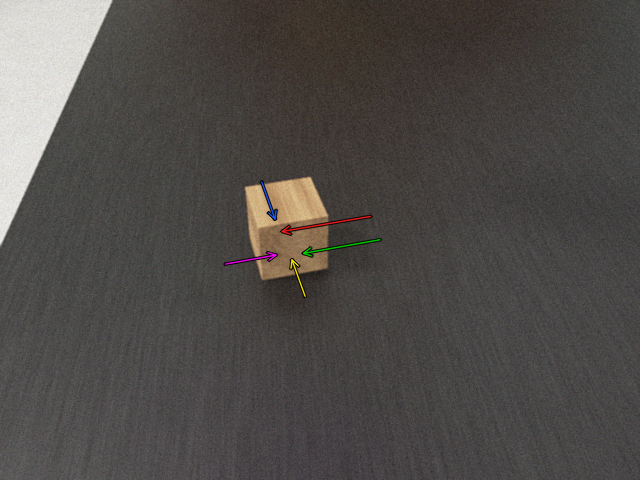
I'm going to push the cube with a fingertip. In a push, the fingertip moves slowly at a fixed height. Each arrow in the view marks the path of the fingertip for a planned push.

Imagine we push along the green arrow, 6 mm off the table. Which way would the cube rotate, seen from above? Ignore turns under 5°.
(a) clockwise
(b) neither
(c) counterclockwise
a
